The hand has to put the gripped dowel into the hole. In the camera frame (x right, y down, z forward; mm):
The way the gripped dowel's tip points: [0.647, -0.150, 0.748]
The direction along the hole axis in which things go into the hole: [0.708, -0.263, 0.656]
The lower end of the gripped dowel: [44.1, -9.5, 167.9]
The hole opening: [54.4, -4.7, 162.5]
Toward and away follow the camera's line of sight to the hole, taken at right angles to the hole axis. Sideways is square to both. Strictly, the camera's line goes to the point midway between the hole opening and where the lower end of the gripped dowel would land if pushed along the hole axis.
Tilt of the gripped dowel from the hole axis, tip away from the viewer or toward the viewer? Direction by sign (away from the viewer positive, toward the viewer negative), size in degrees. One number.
8

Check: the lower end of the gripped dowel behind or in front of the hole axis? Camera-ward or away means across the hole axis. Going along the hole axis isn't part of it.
behind

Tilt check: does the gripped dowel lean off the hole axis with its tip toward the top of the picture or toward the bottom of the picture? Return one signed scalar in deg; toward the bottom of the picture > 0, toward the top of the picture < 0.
4

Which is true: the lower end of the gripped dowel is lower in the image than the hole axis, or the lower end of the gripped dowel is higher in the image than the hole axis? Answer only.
higher
